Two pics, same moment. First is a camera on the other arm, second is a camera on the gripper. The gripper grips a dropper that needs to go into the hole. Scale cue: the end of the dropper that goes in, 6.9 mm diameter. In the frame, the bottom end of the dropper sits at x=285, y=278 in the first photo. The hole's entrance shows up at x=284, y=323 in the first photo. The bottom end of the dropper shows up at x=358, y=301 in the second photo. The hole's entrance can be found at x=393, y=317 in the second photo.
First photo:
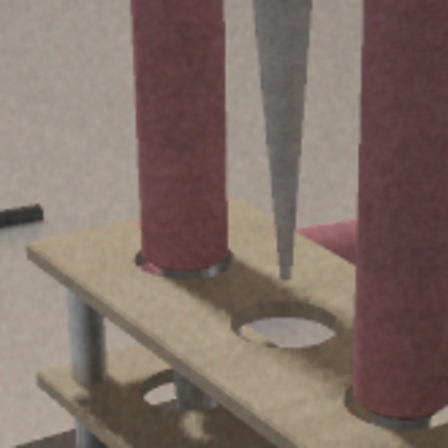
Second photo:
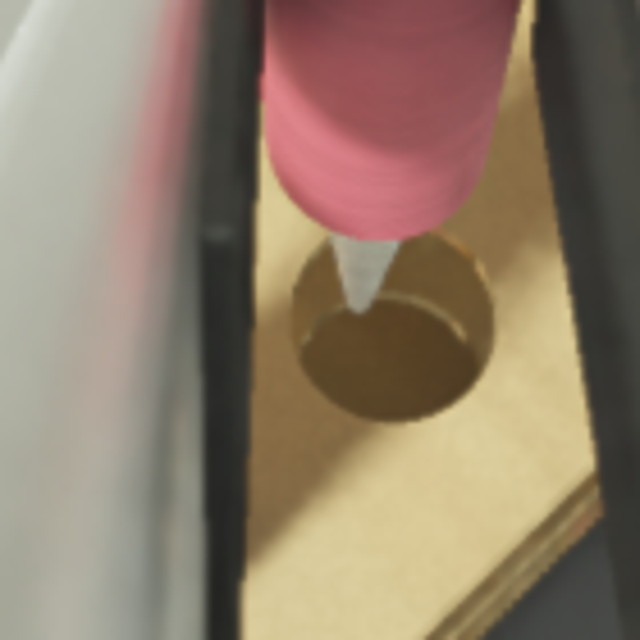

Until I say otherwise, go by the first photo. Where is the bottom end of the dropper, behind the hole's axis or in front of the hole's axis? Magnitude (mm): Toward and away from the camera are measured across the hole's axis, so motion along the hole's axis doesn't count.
behind, 2.3 mm
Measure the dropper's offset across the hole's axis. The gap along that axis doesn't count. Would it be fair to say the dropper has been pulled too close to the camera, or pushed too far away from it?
pushed
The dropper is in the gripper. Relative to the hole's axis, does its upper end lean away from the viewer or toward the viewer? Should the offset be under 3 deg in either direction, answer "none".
none
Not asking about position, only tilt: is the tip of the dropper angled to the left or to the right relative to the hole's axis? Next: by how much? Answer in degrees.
right, 0.9 deg
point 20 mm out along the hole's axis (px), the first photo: x=285, y=167
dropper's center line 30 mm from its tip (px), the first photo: x=282, y=34
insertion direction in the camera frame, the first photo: [-0.03, 0.87, 0.50]
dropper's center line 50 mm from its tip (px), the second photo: x=386, y=43
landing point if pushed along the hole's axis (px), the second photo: x=357, y=321
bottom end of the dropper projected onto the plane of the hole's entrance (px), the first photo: x=285, y=315
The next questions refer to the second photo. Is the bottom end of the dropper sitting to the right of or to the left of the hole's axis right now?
left
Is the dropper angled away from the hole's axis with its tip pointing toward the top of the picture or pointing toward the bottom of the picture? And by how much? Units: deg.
up, 0.8 deg
